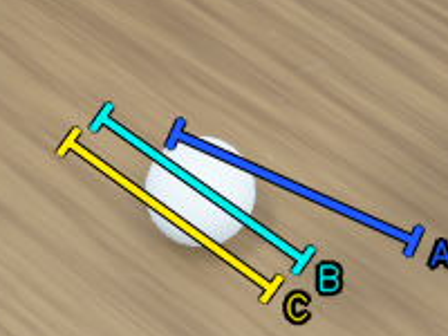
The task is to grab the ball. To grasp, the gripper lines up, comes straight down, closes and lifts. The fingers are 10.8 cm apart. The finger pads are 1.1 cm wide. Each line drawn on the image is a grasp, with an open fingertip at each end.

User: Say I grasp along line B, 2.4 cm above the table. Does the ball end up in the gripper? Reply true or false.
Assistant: true
